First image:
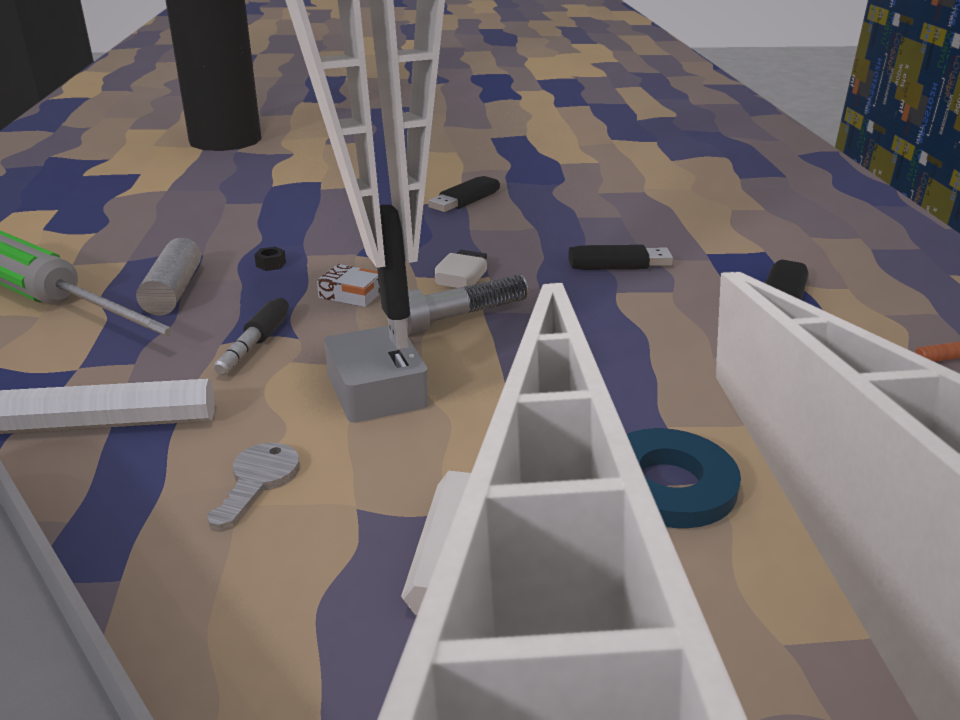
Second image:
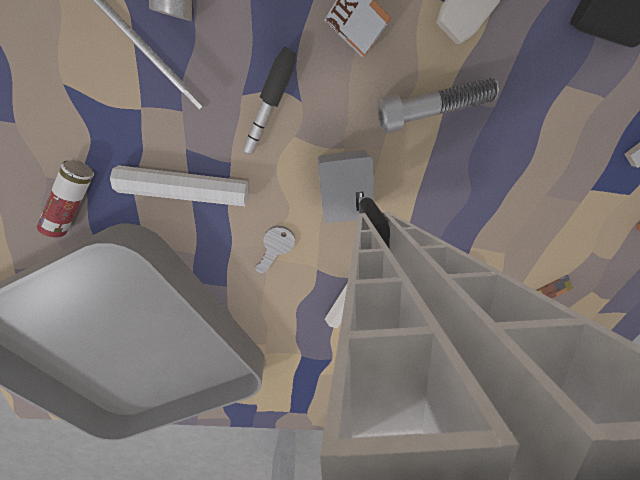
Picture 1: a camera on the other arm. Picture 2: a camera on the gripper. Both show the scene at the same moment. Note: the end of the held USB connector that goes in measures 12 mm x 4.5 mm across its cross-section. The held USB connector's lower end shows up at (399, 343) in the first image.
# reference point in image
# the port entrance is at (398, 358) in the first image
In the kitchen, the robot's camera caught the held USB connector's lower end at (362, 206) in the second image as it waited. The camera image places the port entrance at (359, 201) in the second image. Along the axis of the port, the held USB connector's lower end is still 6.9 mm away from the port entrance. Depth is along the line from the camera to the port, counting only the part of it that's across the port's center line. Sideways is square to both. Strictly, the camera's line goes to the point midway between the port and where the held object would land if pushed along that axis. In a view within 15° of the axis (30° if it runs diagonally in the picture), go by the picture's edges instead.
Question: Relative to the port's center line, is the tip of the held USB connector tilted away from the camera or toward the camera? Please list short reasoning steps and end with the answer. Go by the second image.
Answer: Tip at (362, 206)
30 mm back along its center line: (372, 224)
If it were straight, that would be at (373, 232)
The difference has a component of 7.4 px toward the camera
At about 1.76 px/mm, that's 7.4 / 1.76 = 4.2 mm
Its rear end leans asin(4.2 / 30) = 8° that way, so its tip points away from the camera
=> Away
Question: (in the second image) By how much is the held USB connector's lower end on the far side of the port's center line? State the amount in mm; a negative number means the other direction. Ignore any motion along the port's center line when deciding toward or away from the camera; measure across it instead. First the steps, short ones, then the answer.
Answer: The second image: tip at (362, 206), port at (359, 201)
The first image: tip at (399, 343), port at (398, 358)
Let g be the gap along the axis, d the offset away from the second image's camera, and s the offset to the right in the second image
s ≈ 0.2 mm
In the second image it looks 3.6 mm out along the axis: 0.43 g + 0.9 d = 3.6
In the first image it looks 5.7 mm out along the axis: 0.86 g - 0.42 d + 0.29 s = 5.7
Solving: g = 6.9 mm, d = 0.7 mm
=> 0.7
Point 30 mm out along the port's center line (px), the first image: (394, 285)
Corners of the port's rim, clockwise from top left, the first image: (387, 351), (399, 349), (409, 365), (396, 368)
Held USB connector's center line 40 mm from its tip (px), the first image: (388, 236)
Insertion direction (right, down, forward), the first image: [-0.01, 0.86, 0.51]
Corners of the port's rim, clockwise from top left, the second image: (355, 192), (363, 191), (364, 210), (356, 211)
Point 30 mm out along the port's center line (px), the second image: (370, 224)
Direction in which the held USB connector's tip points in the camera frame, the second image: [-0.02, -0.38, 0.92]
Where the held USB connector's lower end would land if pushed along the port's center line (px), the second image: (360, 202)
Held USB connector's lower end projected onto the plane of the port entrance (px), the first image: (399, 359)
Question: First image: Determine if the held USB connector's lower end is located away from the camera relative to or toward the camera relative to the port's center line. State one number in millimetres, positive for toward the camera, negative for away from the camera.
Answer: 0.5
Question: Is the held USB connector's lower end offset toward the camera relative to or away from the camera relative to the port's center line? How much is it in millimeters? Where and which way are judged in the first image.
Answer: Toward, 0.5 mm
